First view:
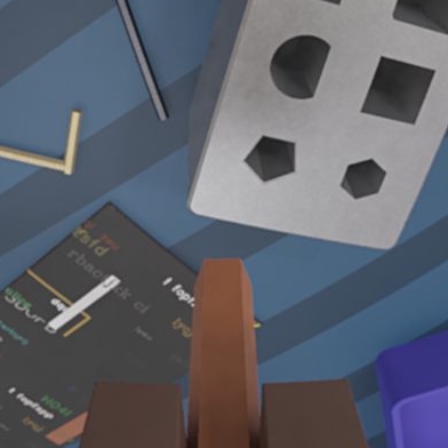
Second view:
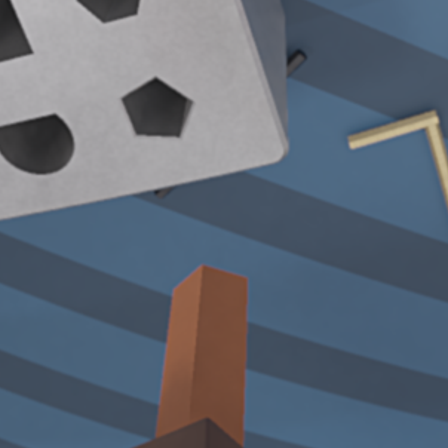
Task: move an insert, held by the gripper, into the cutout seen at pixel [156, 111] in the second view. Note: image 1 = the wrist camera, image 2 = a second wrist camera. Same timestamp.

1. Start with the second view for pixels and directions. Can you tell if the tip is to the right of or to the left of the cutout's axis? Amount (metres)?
0.0113 m right
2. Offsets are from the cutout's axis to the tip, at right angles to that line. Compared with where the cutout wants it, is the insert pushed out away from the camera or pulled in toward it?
Pushed out
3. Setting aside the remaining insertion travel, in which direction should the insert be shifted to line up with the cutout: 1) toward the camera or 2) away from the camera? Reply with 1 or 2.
1
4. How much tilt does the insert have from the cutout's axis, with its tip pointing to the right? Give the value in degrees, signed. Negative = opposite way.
-1
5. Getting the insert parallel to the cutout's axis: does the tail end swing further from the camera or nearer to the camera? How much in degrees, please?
2 deg nearer
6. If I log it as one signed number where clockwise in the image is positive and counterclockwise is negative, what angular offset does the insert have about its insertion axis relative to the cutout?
-16°
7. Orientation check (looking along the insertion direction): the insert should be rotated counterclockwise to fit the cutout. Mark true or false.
False
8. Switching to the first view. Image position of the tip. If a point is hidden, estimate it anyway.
(222, 275)
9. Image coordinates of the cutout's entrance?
(272, 160)
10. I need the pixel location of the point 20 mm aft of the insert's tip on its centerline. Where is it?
(223, 361)
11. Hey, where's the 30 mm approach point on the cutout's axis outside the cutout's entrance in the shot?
(292, 246)
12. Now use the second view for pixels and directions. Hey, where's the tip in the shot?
(214, 288)
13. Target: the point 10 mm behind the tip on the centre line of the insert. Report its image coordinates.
(209, 350)
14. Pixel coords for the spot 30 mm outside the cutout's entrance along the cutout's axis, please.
(126, 240)
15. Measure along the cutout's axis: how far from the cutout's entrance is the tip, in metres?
0.0307 m
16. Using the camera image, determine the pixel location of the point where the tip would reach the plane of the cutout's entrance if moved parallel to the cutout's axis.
(226, 151)
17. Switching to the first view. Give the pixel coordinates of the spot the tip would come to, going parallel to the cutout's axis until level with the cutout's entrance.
(217, 183)
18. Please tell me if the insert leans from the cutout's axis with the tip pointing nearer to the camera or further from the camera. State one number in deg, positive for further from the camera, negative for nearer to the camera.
1
